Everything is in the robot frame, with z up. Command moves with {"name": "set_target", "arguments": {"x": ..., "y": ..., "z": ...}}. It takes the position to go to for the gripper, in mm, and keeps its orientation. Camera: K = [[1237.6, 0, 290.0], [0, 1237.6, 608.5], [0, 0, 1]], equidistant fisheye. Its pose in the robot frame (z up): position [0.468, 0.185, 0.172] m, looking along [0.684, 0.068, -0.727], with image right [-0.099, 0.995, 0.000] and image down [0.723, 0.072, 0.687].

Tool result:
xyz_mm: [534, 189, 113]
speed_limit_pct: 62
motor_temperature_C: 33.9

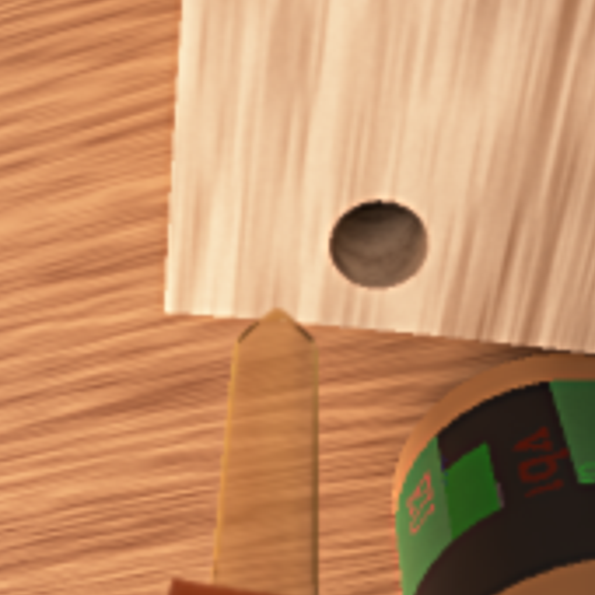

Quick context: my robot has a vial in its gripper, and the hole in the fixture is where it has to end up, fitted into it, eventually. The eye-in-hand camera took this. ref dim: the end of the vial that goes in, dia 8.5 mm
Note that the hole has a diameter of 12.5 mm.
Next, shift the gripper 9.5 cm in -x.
{"name": "set_target", "arguments": {"x": 439, "y": 189, "z": 113}}
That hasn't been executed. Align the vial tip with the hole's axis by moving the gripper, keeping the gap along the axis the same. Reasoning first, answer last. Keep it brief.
Now at [534, 189, 113]
Move by [3, 13, 0]
x: 534 + 3 = 537
y: 189 + 13 = 202
z: 113 + 0 = 113
Answer: {"name": "set_target", "arguments": {"x": 537, "y": 202, "z": 113}}
